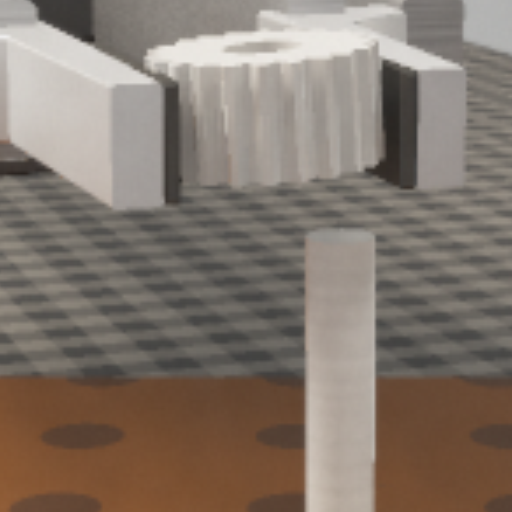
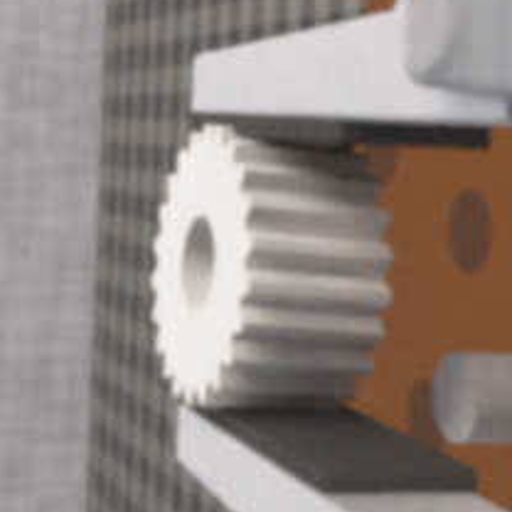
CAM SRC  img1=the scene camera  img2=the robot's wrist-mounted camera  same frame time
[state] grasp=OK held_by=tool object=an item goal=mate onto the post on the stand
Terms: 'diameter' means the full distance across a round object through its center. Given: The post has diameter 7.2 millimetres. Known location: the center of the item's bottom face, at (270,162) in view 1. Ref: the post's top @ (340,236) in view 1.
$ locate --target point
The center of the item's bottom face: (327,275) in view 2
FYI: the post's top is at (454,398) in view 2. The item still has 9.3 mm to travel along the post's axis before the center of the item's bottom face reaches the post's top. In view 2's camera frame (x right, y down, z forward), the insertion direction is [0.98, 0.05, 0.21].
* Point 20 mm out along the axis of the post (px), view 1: (340,44)
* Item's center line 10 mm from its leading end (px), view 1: (263,62)
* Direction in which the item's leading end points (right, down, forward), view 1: [0.06, 0.98, 0.21]
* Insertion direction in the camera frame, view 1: [0.00, 0.98, 0.19]
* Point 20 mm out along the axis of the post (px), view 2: (222,397)
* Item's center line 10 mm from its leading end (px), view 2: (215,265)
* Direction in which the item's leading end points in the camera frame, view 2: [0.97, 0.11, 0.21]
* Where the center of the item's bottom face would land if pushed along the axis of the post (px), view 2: (429,277)
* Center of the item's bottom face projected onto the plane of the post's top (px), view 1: (270,253)

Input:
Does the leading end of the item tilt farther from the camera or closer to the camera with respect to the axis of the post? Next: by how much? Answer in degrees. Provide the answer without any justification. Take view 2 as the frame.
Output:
1 deg farther

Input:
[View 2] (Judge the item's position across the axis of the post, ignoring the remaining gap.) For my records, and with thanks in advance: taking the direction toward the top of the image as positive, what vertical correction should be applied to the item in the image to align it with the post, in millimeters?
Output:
-9.9 mm

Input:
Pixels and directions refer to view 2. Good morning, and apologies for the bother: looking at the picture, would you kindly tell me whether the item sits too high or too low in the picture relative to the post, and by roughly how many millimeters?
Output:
Too high, by 9.9 mm

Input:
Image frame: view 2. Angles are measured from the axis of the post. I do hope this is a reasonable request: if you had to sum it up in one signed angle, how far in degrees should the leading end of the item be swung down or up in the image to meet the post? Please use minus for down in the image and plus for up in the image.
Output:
+4°

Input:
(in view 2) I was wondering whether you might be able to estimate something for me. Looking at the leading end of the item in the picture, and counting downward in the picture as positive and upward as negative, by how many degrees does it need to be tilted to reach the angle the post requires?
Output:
-4°

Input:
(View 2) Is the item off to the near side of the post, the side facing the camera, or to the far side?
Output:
far

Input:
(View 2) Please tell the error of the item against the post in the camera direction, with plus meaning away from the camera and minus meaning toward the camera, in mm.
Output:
+3.6 mm
